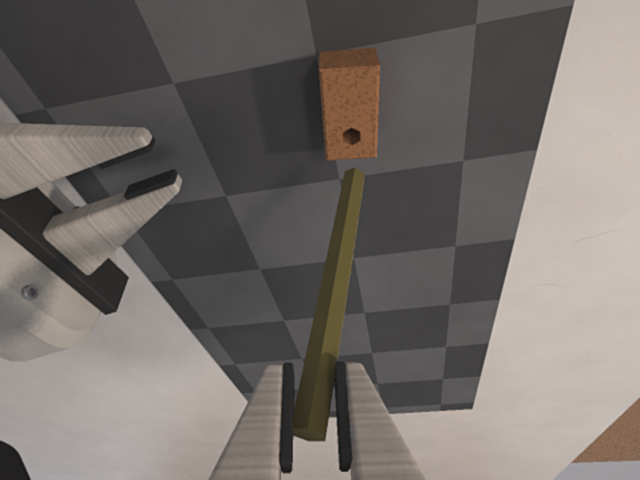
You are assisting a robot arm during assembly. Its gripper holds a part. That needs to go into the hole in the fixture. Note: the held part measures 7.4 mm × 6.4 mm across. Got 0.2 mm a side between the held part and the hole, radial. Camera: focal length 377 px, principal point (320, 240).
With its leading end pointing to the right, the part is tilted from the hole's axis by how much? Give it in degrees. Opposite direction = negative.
9
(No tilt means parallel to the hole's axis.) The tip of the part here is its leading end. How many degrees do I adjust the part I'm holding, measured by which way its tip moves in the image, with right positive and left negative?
-9°
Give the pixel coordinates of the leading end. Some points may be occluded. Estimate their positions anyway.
(354, 176)
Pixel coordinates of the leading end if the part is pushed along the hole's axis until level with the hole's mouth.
(349, 127)
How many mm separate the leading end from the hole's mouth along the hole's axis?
31.6 mm
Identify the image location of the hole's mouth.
(351, 136)
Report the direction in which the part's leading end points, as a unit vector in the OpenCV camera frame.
[0.17, -0.71, 0.68]
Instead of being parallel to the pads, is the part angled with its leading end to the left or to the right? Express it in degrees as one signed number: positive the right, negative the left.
11
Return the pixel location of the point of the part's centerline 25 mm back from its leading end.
(344, 230)
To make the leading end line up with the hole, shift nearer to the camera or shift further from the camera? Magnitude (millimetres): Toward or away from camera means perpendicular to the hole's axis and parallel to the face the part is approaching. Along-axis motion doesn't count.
3.9 mm further
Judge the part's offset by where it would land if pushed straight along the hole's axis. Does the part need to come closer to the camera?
No.
